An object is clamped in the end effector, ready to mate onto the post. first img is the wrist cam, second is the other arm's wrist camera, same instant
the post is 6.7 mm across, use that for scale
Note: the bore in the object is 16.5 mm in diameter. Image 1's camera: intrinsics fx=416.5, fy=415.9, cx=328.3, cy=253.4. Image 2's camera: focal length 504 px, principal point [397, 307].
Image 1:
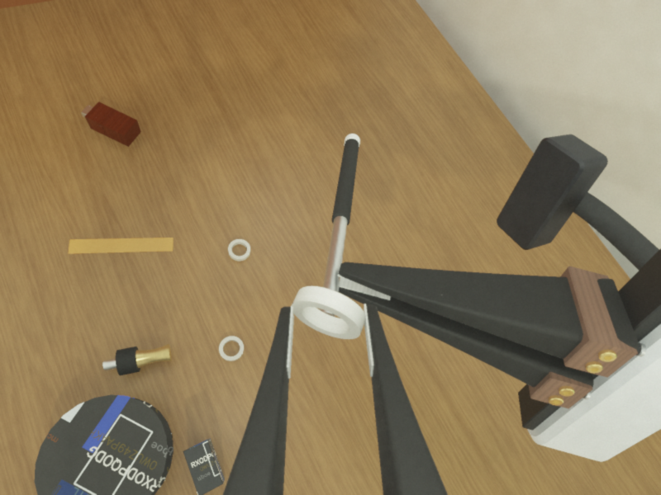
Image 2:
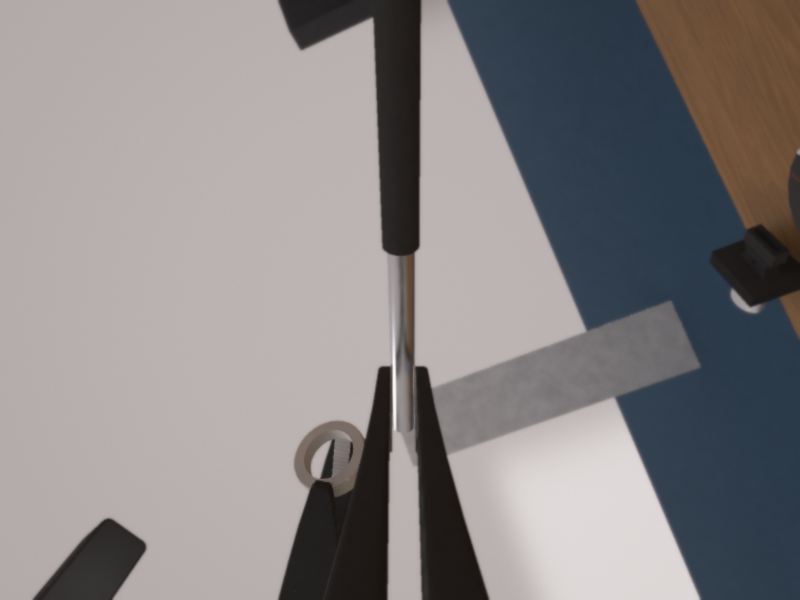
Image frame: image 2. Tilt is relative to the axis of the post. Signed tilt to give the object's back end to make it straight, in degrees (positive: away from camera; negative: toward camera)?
-12°
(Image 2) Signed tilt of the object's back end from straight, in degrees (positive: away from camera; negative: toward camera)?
+12°
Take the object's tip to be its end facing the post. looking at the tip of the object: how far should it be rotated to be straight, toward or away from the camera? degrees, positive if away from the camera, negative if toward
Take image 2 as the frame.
+12°
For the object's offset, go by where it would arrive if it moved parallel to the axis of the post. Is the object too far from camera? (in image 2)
Yes
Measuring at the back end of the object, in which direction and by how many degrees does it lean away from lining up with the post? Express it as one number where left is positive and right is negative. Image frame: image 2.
-16°
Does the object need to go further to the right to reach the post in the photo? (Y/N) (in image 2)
Y
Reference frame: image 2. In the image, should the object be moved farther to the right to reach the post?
Yes
